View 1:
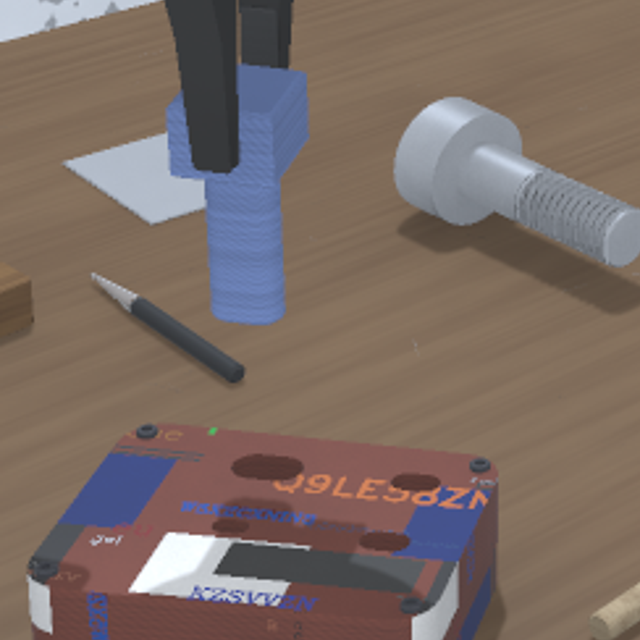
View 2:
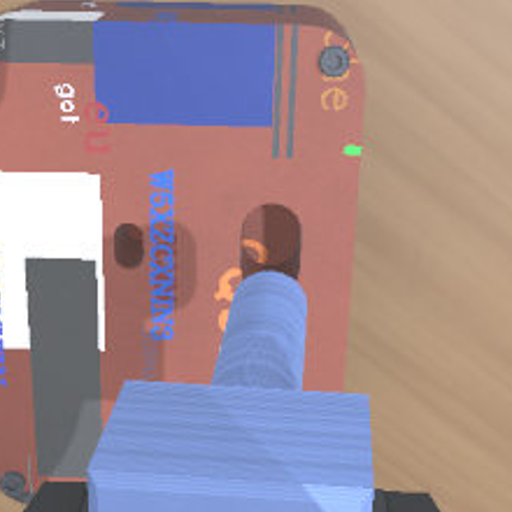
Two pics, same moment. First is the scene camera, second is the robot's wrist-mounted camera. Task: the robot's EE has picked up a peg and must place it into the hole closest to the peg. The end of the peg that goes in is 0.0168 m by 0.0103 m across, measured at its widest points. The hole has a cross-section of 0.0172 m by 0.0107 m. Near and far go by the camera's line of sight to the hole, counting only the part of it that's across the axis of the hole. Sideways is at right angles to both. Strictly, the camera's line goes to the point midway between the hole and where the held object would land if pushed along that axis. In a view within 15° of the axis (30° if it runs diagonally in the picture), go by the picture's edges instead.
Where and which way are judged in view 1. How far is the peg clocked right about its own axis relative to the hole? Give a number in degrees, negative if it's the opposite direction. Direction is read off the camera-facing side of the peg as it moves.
0.0
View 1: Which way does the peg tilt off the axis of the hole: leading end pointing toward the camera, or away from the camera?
away
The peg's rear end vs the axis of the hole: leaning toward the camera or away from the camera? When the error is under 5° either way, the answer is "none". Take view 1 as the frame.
none
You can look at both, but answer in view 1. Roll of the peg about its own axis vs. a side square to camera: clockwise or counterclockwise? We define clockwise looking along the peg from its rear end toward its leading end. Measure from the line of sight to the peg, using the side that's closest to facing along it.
clockwise
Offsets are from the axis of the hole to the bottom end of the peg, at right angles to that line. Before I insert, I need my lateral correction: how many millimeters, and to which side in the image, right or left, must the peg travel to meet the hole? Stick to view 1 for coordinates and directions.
3.1 mm, right
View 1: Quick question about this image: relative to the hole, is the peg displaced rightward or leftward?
It's displaced leftward.
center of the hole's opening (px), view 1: (267, 467)
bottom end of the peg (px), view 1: (248, 313)
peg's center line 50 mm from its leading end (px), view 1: (239, 133)
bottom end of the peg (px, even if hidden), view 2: (268, 326)
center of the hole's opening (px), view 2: (270, 250)
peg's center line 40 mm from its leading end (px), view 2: (245, 472)
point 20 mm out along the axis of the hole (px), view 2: (270, 289)
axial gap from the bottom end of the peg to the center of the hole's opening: 43.8 mm
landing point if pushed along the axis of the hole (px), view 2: (270, 232)
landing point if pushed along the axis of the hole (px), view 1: (254, 466)
